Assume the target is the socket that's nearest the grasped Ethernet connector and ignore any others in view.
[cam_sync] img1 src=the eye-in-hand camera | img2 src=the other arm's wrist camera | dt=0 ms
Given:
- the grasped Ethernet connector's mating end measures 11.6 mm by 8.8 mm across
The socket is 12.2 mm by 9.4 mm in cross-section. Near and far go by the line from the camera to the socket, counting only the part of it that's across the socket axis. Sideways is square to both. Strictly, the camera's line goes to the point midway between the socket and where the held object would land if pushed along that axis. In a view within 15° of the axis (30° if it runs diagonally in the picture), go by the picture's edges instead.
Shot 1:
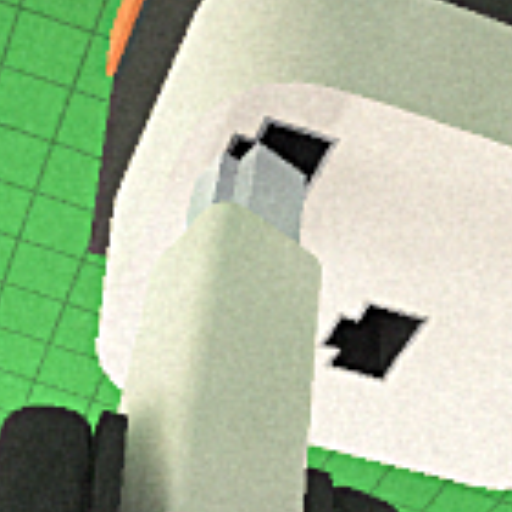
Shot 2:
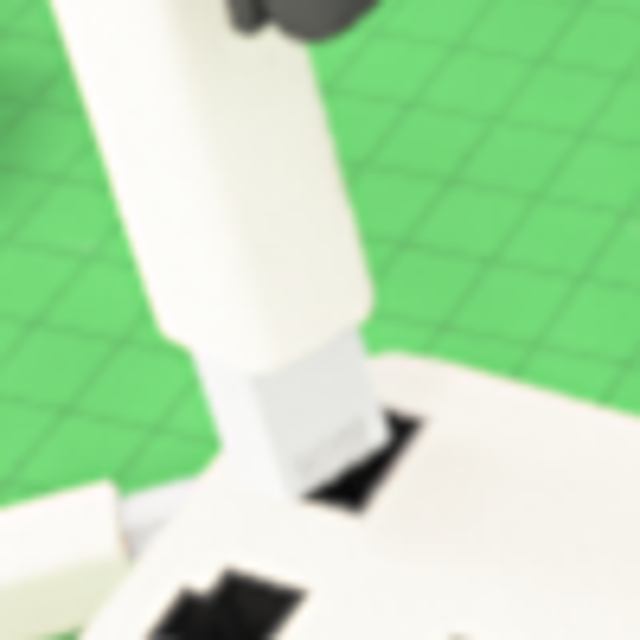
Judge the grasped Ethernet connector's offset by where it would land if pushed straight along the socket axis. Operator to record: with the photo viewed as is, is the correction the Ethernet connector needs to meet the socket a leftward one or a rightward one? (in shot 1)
Rightward
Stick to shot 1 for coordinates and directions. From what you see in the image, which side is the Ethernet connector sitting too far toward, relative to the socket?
The left
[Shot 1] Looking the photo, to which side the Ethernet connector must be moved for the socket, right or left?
Right
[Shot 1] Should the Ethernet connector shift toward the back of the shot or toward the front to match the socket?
Toward the front
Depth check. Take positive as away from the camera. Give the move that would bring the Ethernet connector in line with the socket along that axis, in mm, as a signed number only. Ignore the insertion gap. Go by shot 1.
-2
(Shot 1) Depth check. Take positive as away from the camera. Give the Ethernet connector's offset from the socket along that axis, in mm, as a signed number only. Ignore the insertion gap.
+2
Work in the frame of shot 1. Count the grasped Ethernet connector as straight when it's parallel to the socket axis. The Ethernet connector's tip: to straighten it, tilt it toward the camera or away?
Toward, by 10.0°.
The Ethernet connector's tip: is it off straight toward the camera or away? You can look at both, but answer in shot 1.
Away, by 10.0°.
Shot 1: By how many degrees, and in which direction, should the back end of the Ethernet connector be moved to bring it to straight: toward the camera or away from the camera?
10.0°, away from the camera
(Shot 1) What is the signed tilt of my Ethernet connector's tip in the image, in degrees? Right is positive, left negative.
3.7°
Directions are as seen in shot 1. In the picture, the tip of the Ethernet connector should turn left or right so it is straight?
left
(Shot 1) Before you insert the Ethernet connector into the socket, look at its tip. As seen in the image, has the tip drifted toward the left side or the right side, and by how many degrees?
The right side, 3.7 degrees
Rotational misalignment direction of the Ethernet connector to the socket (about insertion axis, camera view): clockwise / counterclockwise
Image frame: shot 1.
clockwise
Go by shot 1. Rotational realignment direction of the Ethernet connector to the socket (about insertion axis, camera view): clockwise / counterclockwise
counterclockwise
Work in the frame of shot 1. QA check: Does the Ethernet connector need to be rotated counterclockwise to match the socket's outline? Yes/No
Yes
